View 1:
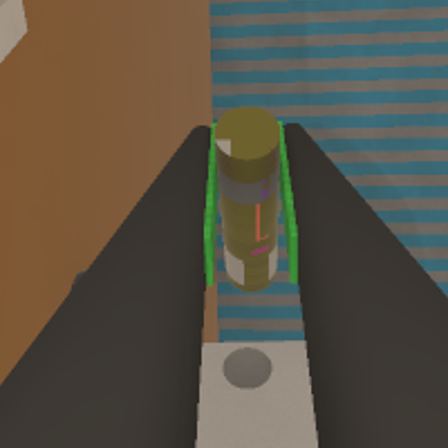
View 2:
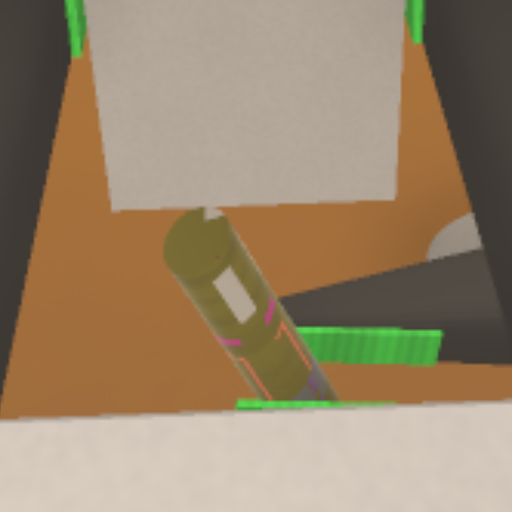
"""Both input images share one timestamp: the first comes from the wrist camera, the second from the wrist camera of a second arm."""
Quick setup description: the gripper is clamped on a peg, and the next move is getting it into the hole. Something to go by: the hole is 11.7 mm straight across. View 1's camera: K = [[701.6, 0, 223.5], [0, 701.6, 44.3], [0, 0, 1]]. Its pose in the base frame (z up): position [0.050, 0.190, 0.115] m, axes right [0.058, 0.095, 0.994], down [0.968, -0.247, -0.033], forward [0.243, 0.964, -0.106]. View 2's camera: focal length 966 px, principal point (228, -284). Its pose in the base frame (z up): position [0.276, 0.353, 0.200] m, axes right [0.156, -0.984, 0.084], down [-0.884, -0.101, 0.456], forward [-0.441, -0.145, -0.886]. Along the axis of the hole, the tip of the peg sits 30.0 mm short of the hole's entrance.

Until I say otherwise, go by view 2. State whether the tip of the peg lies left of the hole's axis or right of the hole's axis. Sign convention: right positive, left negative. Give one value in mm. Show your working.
Tip at (196, 239), hole at (192, 89)
Gap along the axis ≈ 30.0 mm
Pushed straight in, it lands at (184, 99)
Its miss has a component of 8.4 px left
Scale that way ≈ 6.98 px/mm
Offset = 8.4 / 6.98 = 1.2 mm
Answer: -1.2
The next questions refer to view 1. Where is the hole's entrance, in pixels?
(247, 367)
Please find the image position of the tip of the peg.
(251, 267)
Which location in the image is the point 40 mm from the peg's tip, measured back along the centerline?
(248, 164)
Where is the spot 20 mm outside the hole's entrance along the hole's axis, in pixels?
(245, 305)
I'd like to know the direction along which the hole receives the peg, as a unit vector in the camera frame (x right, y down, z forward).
[0.04, 0.90, 0.43]
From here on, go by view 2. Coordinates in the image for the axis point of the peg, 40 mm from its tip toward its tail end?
(289, 381)
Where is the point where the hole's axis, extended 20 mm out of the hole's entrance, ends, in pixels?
(199, 185)
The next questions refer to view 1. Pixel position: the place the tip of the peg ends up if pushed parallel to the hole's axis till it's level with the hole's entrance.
(254, 363)
